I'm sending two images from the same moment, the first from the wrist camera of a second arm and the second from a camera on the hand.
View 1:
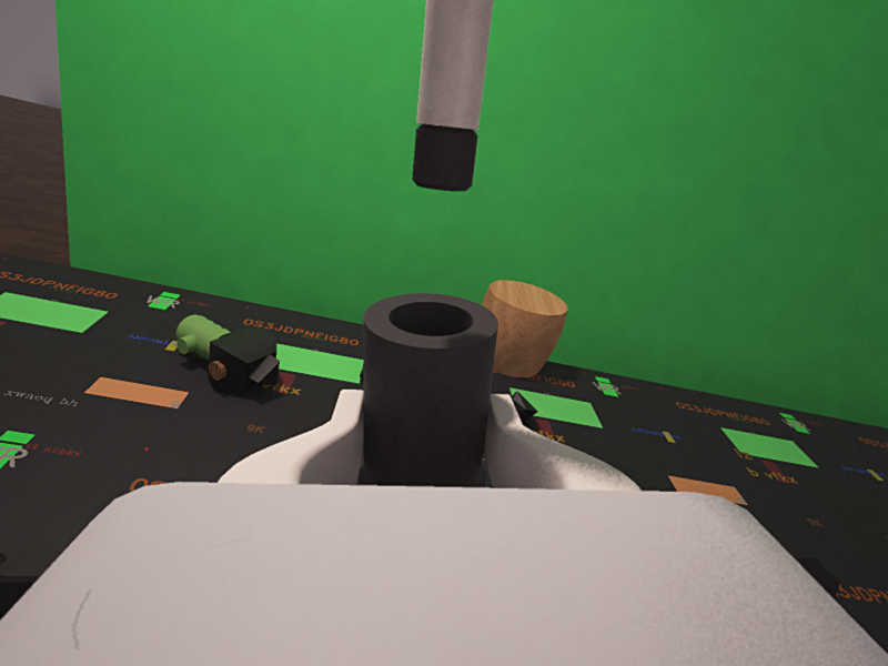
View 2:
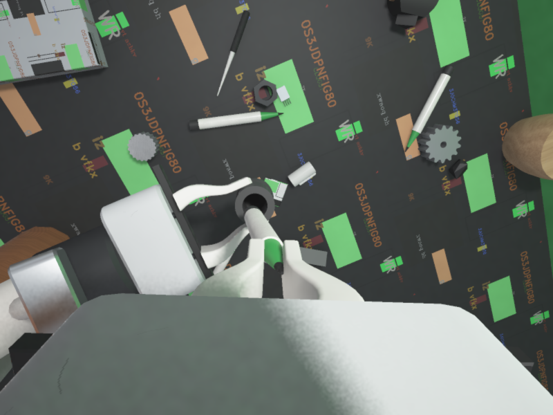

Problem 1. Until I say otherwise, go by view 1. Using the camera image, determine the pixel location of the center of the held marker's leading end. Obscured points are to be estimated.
(441, 187)

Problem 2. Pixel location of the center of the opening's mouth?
(431, 317)

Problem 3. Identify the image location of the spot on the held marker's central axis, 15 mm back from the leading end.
(449, 104)

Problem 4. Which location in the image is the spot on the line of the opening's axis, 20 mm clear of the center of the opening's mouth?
(436, 228)

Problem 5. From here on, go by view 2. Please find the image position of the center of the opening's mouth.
(254, 205)

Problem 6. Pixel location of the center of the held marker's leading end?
(252, 214)

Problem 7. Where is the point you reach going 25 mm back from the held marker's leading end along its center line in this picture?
(256, 221)

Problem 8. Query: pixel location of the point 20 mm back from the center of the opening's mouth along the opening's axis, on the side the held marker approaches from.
(254, 210)

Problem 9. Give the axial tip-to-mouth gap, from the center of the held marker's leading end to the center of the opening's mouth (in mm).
28.5

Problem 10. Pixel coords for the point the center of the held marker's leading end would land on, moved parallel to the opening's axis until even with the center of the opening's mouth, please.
(252, 207)

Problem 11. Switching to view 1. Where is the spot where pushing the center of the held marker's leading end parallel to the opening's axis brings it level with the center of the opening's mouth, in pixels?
(433, 322)

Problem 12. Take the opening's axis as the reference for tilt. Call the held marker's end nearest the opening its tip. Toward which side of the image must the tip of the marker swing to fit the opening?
Right

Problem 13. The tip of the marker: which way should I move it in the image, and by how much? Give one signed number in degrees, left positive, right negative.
-2°

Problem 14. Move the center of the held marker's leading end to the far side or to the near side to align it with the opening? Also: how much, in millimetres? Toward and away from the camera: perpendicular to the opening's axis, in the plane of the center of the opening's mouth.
2.2 mm to the far side

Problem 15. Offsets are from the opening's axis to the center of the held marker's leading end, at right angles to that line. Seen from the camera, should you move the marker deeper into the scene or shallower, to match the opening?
Deeper

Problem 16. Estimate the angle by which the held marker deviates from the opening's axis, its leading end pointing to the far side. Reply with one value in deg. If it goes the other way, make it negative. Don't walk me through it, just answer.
-5

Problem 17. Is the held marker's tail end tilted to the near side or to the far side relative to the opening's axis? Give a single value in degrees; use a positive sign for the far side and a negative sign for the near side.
5

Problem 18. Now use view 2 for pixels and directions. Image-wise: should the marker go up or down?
Up

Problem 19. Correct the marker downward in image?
No
